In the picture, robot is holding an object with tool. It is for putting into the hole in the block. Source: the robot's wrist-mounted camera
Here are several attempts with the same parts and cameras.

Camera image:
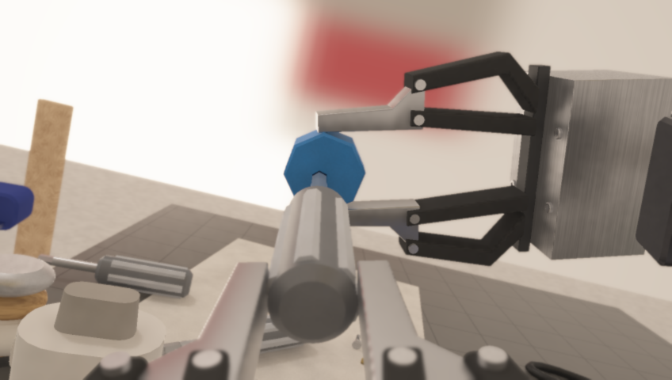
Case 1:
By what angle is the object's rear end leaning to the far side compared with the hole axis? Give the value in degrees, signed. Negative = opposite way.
0

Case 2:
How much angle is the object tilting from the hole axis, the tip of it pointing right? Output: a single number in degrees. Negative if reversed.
0

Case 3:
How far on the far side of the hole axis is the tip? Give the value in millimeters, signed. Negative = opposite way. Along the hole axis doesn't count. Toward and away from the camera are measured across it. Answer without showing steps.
0.0

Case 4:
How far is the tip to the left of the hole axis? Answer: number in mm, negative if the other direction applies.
0.0
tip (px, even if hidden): (319, 179)
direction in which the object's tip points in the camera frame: [-0.02, -0.30, 0.95]

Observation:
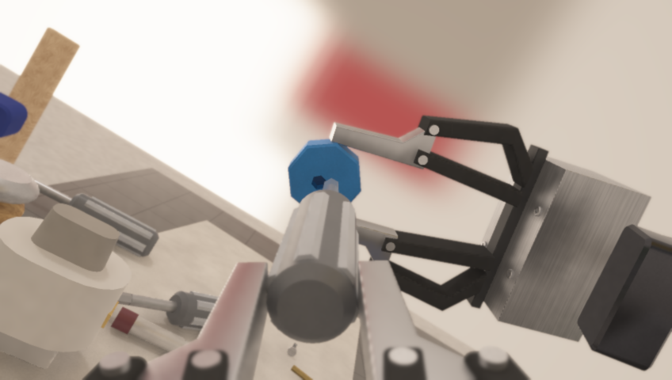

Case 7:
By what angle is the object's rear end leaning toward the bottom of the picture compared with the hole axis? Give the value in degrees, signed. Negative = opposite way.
1

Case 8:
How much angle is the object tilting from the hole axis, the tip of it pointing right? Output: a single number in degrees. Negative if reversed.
1

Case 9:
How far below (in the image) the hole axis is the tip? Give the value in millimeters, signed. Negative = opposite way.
-2.8

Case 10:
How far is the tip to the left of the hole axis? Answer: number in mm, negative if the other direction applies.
-6.4
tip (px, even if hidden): (331, 185)
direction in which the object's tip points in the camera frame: [0.04, -0.27, 0.96]

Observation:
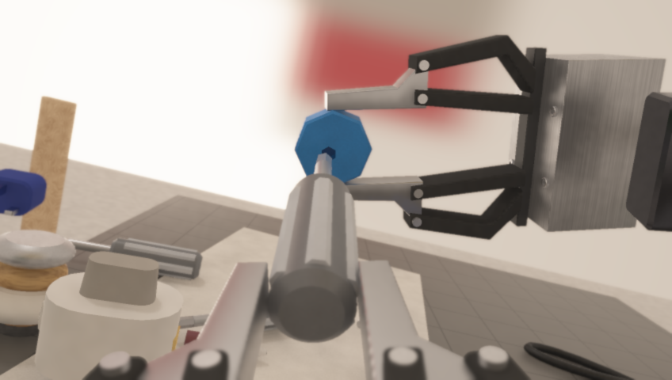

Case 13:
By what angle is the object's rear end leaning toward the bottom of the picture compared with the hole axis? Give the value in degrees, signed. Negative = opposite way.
5

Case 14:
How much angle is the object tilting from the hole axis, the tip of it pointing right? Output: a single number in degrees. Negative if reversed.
1

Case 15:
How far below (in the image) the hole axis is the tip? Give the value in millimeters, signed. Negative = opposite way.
-1.9

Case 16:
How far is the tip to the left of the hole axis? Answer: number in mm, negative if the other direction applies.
2.0
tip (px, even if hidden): (324, 160)
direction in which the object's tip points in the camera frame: [0.01, -0.39, 0.92]

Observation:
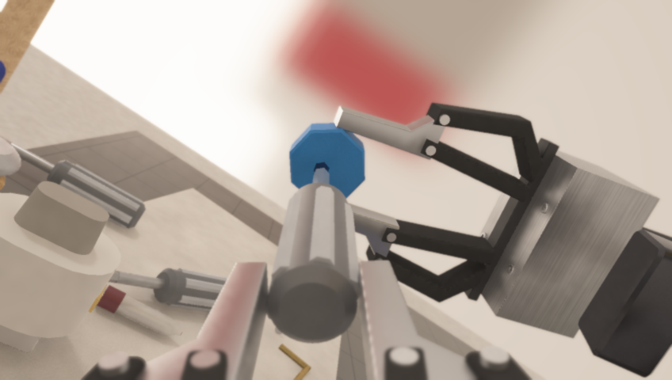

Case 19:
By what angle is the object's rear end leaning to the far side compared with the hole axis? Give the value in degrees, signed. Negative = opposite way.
0

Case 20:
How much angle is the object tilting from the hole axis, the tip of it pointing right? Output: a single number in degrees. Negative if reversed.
0

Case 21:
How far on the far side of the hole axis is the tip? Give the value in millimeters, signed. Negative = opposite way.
0.0

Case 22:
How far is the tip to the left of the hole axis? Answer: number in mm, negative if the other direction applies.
-0.1
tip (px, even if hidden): (321, 174)
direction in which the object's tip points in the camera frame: [-0.01, -0.32, 0.95]

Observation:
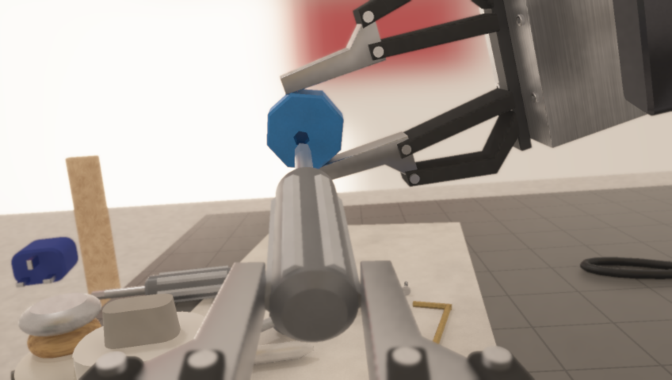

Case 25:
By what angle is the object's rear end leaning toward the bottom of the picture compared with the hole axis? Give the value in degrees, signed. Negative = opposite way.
5

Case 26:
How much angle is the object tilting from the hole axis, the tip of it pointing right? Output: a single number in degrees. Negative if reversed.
-3

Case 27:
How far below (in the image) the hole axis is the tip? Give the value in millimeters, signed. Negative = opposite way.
2.3

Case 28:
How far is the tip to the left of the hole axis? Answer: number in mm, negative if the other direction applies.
-0.8
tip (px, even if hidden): (302, 150)
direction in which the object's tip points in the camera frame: [-0.08, -0.43, 0.90]

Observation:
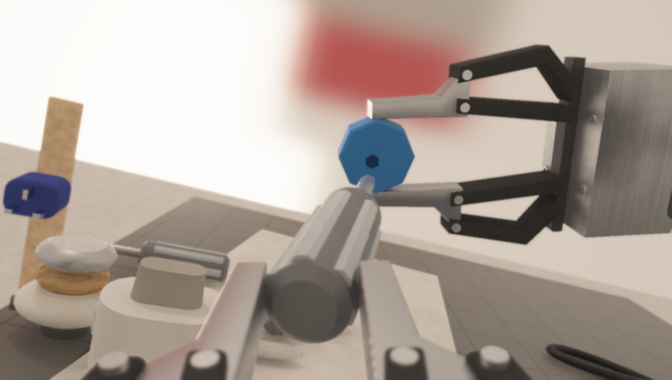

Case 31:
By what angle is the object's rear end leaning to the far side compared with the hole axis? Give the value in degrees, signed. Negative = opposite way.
-4

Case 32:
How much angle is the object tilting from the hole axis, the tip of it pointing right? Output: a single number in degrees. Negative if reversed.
12

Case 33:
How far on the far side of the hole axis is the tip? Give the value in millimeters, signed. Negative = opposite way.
1.4

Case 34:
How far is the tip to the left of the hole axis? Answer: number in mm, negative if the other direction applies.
4.4
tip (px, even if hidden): (368, 181)
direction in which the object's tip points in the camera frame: [0.19, -0.29, 0.94]
